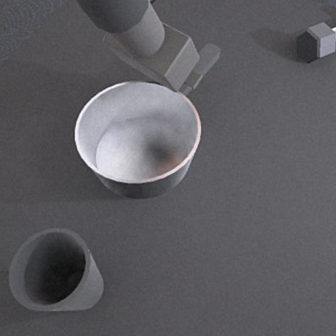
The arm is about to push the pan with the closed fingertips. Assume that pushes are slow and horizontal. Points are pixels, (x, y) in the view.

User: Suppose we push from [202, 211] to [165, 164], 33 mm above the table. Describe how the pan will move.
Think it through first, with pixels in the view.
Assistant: In the view, it goes mostly up.
The center of mass is at [143, 141].
The push's line passes through the center of mass.
Pushing up, through the center of mass, slides it with almost no turn.
Answer: It slides along with almost no turn.
